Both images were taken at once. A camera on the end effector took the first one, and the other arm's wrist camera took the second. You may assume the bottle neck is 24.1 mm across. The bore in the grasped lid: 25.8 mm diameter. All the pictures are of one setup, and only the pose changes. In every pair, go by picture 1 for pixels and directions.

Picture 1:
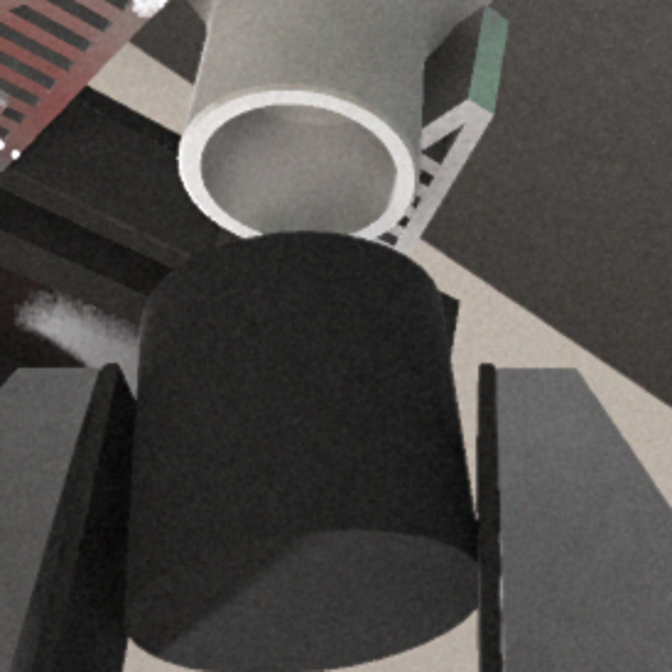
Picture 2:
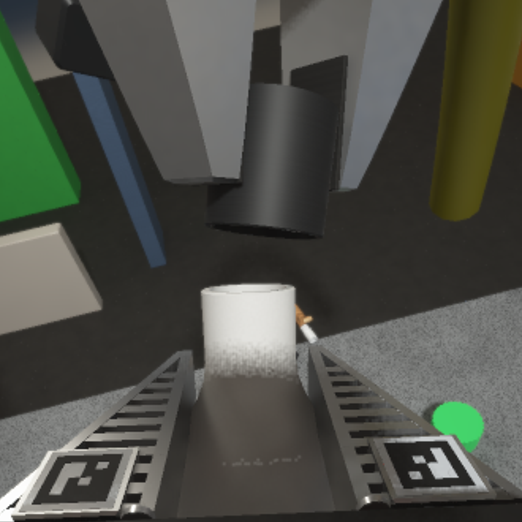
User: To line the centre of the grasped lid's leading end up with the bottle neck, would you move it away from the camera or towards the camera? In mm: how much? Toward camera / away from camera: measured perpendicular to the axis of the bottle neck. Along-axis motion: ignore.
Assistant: Towards, 6.0 mm
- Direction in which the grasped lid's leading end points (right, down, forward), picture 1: [-0.14, -0.74, 0.66]

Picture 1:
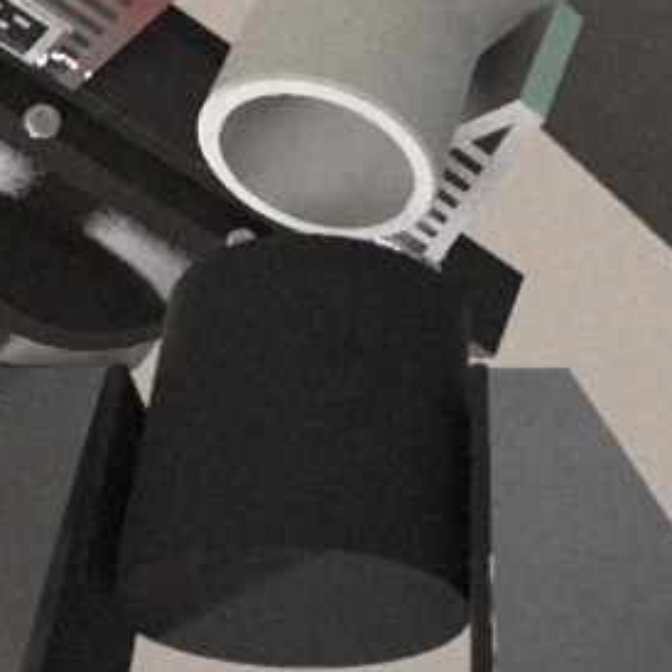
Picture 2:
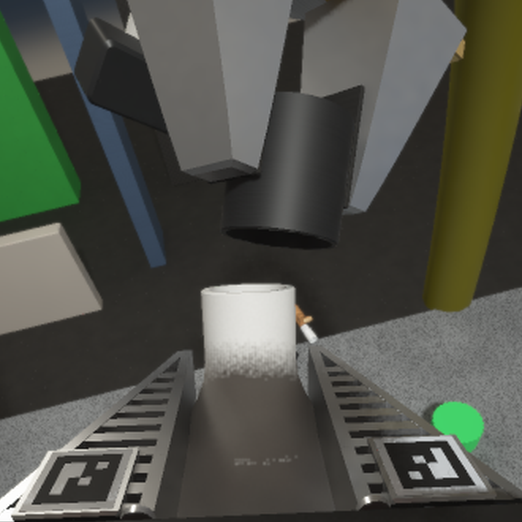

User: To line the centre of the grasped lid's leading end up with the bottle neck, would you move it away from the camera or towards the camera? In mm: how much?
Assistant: Towards, 7.3 mm
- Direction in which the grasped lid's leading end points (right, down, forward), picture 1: [0.00, -0.77, 0.64]
